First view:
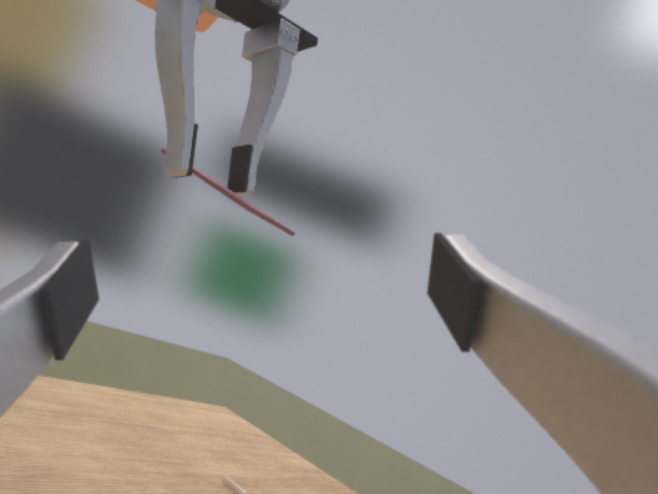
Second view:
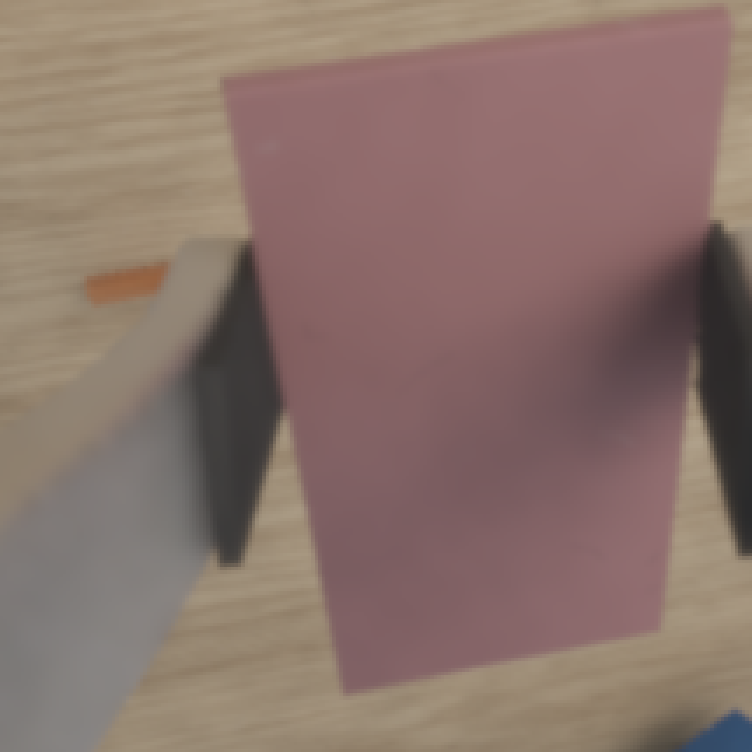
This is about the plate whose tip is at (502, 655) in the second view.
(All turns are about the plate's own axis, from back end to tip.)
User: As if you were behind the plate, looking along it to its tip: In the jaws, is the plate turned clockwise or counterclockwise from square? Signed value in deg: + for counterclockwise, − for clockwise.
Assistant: +12
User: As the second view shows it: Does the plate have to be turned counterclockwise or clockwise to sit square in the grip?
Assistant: clockwise
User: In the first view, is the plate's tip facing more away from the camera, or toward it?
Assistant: toward
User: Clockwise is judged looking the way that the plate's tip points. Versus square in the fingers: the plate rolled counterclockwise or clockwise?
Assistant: counterclockwise
